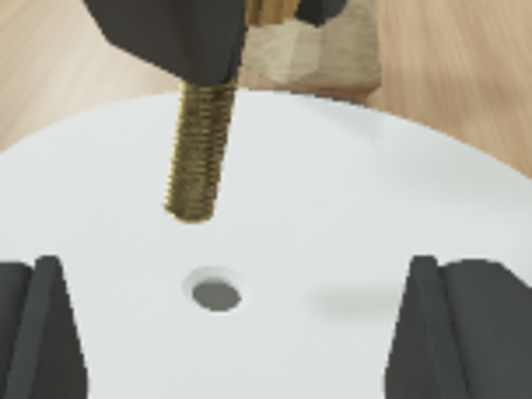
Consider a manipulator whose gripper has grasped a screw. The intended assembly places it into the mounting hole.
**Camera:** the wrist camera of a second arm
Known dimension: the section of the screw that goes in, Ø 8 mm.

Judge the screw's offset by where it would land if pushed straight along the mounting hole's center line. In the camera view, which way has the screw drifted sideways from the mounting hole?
To the left
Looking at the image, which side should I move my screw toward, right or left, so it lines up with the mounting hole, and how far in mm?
Right, 6.4 mm
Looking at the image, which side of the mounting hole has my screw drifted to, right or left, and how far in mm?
Left, 6.4 mm
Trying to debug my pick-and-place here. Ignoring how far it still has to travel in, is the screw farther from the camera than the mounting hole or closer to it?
Closer
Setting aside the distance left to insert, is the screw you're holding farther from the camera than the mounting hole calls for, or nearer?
Nearer
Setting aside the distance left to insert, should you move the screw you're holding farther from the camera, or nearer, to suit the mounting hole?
Farther
